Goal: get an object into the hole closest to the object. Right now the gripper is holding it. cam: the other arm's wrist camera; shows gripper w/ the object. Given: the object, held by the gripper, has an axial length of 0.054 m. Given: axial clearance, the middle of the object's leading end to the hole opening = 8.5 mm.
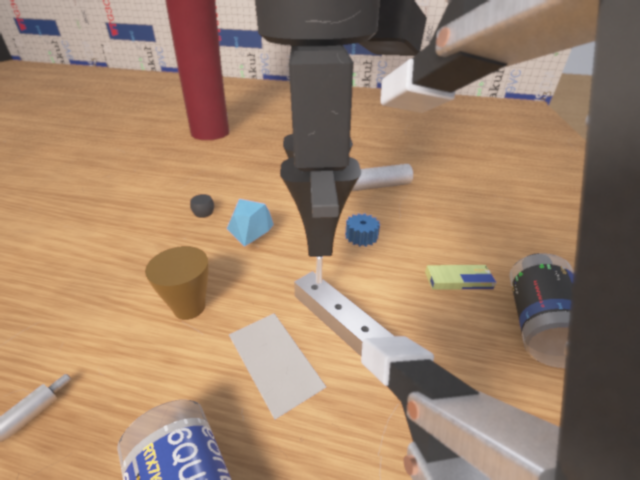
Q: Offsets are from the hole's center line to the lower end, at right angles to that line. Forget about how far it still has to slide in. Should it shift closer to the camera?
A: No
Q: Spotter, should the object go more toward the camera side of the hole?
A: No
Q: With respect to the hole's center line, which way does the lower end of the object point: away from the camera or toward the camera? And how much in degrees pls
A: Toward, 0.9°
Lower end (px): (319, 281)
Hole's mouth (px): (314, 287)
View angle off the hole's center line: 44.7°
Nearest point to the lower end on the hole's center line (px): (314, 278)
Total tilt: 0.9°
